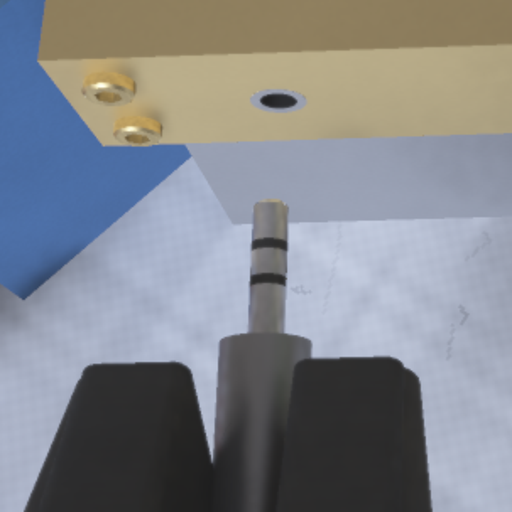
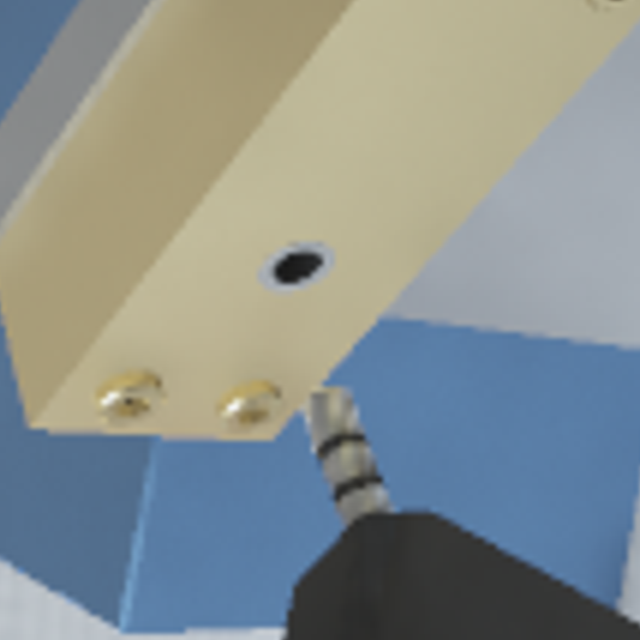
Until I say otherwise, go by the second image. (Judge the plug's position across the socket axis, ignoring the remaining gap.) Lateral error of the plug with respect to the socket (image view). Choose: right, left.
Left
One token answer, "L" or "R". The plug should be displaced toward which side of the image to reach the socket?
R
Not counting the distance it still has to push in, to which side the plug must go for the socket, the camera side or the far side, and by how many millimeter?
To the far side, 1.1 mm.
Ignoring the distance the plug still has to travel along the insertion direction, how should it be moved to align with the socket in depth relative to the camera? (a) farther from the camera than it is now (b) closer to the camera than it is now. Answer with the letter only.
a
